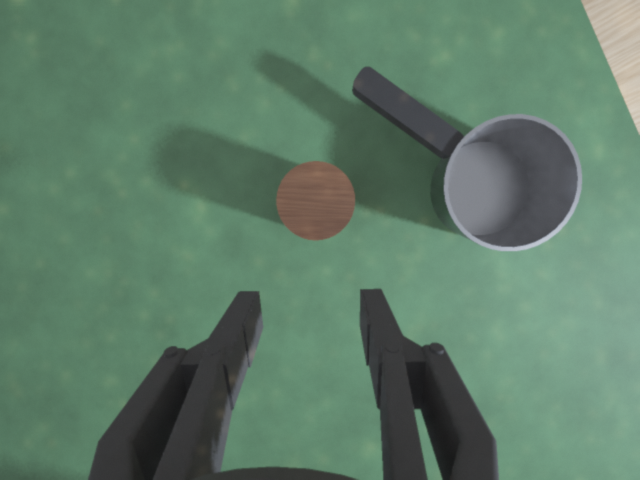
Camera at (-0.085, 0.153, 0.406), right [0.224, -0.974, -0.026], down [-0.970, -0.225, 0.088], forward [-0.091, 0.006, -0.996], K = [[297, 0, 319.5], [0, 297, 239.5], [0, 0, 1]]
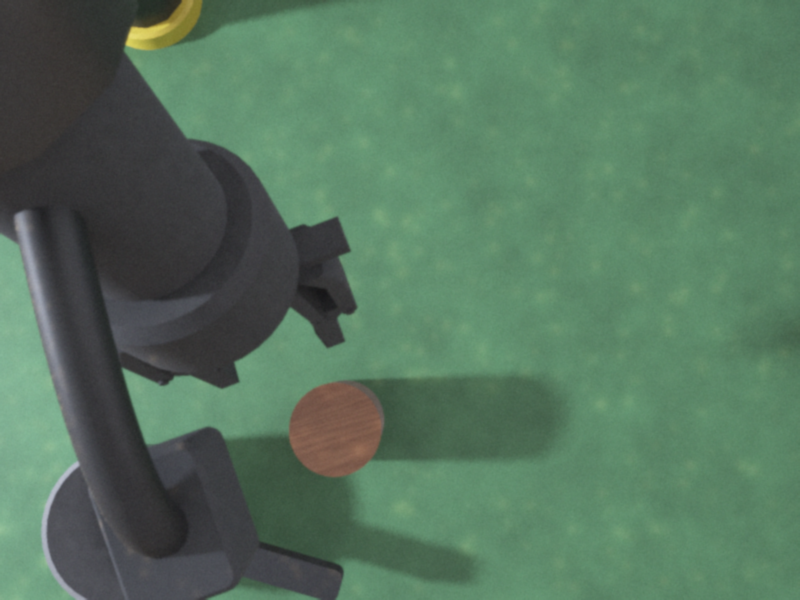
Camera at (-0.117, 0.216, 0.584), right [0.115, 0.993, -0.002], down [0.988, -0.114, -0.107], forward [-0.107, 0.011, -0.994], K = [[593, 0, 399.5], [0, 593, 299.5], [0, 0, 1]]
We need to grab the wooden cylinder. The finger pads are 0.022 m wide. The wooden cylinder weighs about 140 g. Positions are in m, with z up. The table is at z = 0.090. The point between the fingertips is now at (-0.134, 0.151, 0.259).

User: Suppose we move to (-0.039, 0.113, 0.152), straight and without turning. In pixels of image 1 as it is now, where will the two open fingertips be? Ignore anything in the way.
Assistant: (356, 171) and (416, 169)

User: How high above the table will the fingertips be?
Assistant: 0.062 m

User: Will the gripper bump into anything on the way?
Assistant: Yes

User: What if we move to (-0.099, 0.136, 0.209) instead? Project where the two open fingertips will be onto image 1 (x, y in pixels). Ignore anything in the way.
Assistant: (310, 241) and (386, 239)

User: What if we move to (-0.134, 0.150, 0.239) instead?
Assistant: (269, 298) and (357, 297)
